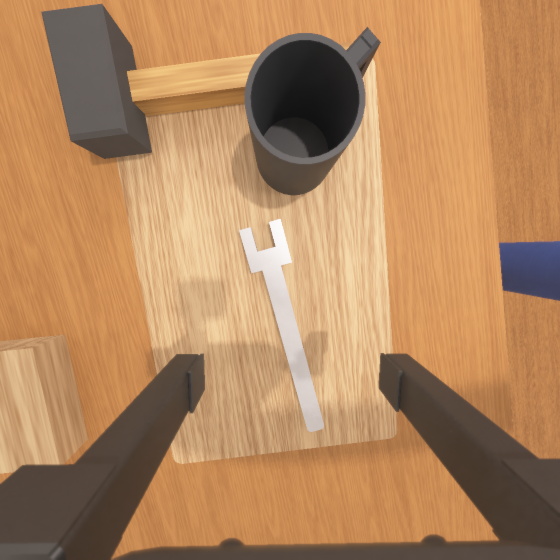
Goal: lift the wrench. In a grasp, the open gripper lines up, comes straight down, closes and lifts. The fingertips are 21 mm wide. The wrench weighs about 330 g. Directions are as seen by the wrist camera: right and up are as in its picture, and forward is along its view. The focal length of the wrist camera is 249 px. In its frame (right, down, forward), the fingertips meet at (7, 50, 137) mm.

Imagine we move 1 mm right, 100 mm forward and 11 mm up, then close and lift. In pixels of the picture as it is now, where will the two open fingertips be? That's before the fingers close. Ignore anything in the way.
(238, 320) and (339, 321)

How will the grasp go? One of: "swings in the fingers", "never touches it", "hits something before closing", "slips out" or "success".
success

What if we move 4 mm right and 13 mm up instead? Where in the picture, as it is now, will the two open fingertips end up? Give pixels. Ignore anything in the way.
(211, 346) and (385, 346)

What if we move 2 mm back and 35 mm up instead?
(203, 308) and (380, 308)
